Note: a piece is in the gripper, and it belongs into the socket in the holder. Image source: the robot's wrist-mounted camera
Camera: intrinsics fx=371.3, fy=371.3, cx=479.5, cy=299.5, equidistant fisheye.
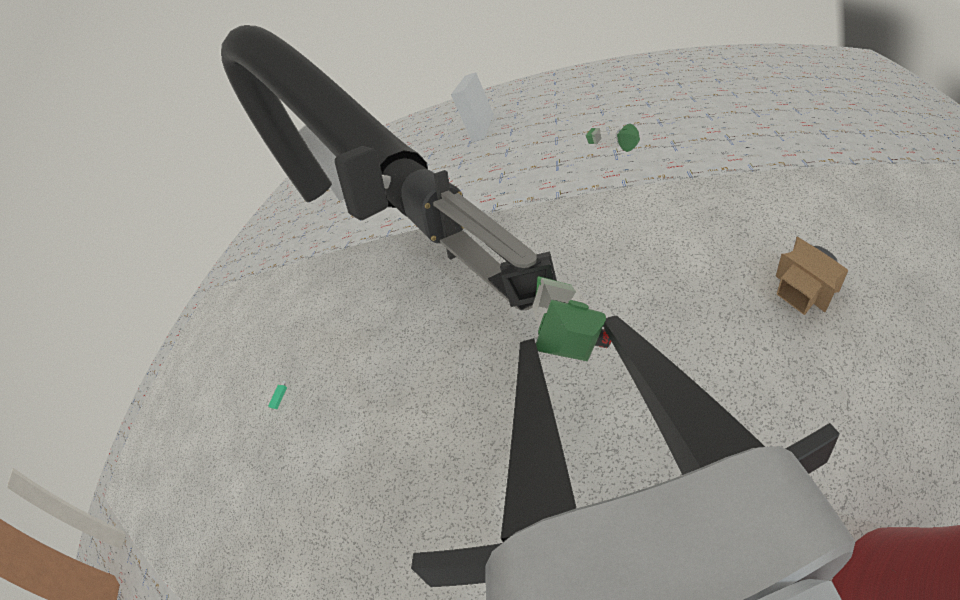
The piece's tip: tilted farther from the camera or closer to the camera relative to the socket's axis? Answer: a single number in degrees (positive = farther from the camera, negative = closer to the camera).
1
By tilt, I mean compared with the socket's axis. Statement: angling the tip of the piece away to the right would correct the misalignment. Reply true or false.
true
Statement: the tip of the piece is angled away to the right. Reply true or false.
false
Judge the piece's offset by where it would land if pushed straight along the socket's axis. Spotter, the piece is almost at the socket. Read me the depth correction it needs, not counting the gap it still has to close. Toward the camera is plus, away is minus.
-1.6 mm
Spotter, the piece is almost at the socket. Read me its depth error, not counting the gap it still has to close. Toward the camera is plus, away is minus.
+1.6 mm
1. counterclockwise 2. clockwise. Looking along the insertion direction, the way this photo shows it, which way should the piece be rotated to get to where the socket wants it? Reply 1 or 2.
1
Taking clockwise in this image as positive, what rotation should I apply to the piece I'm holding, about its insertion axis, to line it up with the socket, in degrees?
-31°
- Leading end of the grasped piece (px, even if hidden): (551, 290)
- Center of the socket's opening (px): (529, 286)
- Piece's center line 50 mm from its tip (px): (568, 327)
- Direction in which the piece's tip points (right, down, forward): [0.00, -0.39, 0.92]
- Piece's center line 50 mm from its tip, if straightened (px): (556, 330)
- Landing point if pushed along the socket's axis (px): (550, 282)
